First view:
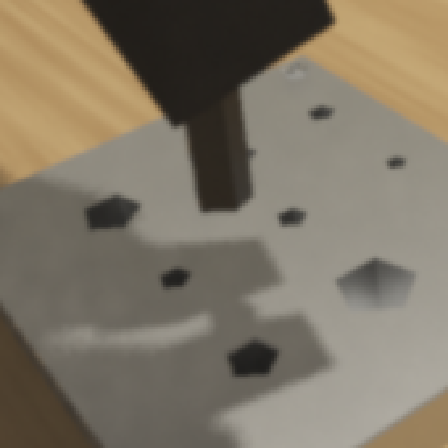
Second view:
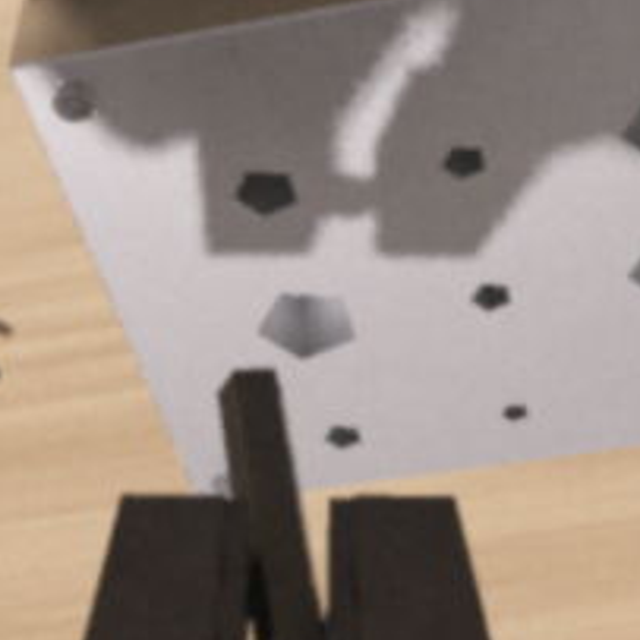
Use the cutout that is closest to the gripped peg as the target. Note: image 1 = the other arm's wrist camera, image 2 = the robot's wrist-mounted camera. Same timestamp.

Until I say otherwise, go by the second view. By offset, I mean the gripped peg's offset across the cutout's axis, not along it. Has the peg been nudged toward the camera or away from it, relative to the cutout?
Away from it
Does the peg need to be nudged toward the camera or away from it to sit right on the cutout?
Toward it
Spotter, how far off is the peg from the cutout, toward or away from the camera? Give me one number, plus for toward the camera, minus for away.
-1.2 mm
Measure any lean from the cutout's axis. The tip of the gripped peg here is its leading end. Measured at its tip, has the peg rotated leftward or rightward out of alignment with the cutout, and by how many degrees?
Leftward, 9°
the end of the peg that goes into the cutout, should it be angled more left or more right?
right
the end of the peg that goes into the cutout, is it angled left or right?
left
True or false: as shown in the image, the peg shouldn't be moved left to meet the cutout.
True
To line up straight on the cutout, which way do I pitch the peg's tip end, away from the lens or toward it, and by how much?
Away from the lens, 7°
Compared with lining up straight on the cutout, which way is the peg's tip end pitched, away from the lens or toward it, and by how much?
Toward the lens, 7°
